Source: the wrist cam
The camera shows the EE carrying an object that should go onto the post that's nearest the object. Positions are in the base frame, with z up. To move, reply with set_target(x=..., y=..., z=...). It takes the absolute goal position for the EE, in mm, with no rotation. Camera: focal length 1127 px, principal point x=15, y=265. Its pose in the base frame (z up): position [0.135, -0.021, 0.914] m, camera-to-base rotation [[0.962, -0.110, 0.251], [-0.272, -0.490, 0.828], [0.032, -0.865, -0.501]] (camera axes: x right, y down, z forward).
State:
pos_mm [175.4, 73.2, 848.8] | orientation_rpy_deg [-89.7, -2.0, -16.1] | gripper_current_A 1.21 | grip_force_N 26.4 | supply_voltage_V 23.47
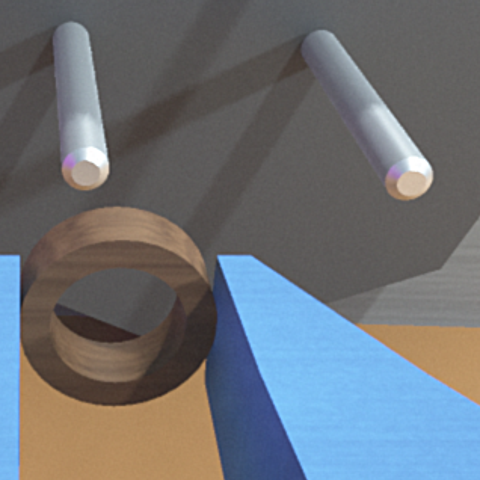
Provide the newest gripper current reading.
1.21 A

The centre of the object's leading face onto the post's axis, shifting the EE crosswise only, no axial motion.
set_target(x=174.0, y=73.6, z=848.7)
